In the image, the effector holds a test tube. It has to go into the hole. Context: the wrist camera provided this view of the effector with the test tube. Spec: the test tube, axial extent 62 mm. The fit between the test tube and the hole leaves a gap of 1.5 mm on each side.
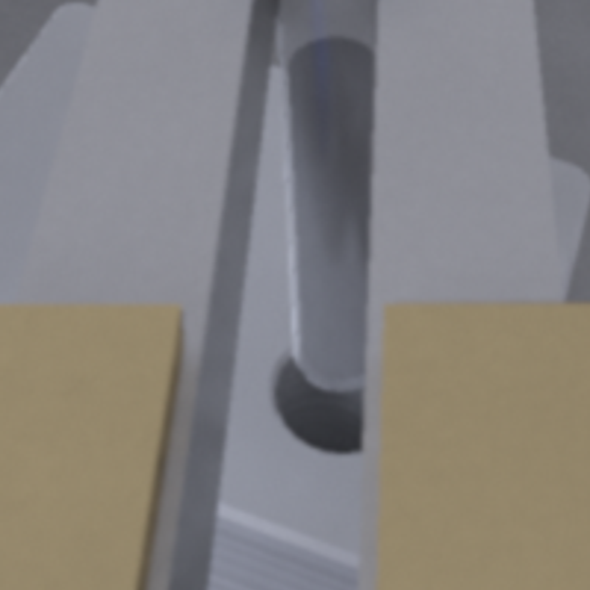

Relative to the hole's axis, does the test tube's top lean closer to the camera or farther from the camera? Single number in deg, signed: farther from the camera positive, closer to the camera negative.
3

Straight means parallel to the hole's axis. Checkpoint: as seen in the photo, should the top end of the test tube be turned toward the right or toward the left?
right

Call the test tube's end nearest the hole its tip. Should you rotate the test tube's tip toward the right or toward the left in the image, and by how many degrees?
Toward the left, 10°
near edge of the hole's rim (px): (327, 447)
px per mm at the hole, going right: 10.4
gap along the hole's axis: 4.7 mm
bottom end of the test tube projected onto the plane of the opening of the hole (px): (336, 388)
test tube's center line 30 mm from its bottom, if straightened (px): (390, 126)
